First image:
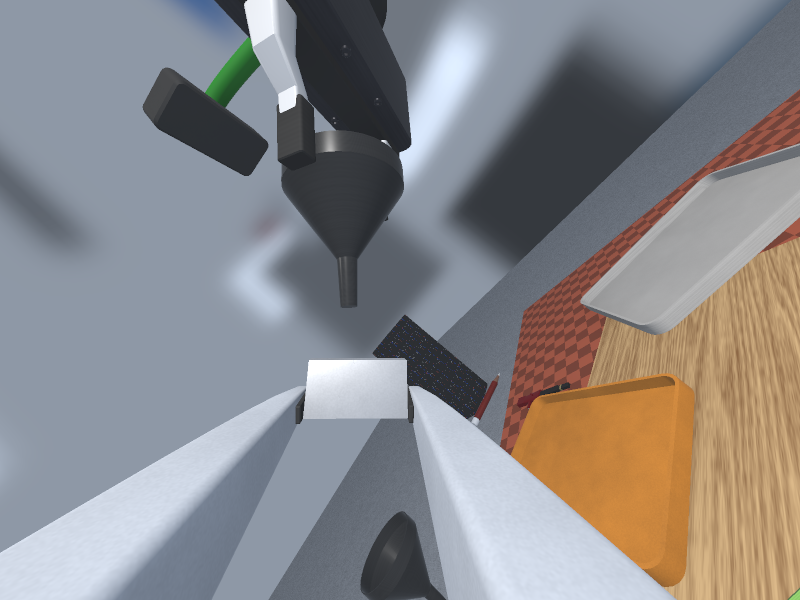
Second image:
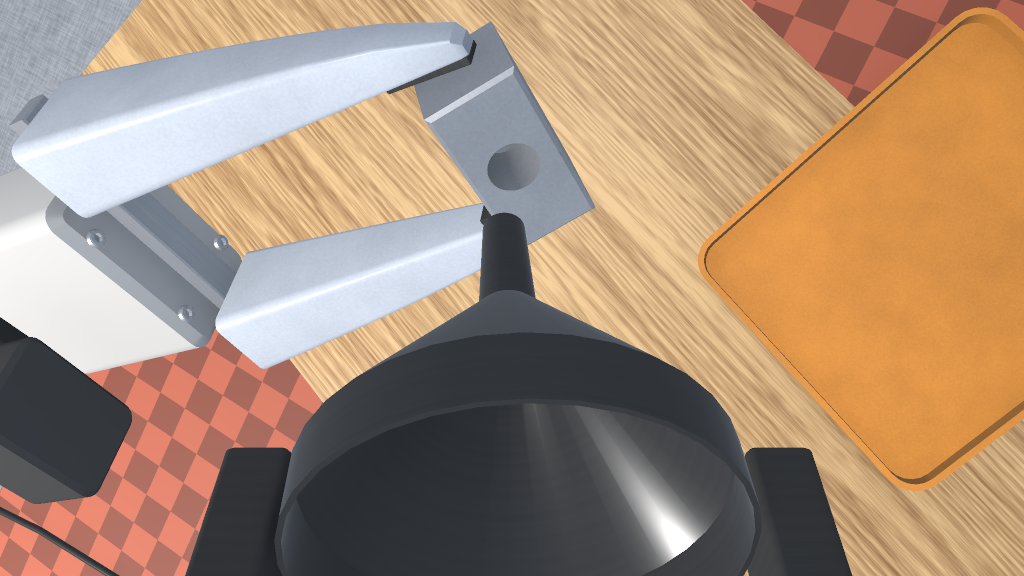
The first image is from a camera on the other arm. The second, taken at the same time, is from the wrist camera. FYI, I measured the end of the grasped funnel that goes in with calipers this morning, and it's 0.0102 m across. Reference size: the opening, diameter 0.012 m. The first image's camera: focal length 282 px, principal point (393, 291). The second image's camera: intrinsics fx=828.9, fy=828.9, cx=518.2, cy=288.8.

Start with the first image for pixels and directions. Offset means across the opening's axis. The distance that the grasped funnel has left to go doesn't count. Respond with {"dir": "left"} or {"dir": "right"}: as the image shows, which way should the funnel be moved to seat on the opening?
{"dir": "right"}
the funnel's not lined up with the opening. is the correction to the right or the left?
to the right
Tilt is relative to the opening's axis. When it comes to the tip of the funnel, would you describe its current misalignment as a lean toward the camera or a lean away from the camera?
Away
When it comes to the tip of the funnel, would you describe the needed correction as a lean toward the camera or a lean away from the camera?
Toward
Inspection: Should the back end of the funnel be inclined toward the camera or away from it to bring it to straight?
The back end should be inclined 9° away from the camera.
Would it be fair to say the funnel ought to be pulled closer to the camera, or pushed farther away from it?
pushed
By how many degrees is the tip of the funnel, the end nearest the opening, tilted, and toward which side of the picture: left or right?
5° to the right
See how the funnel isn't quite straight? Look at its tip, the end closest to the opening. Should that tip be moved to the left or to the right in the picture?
Left
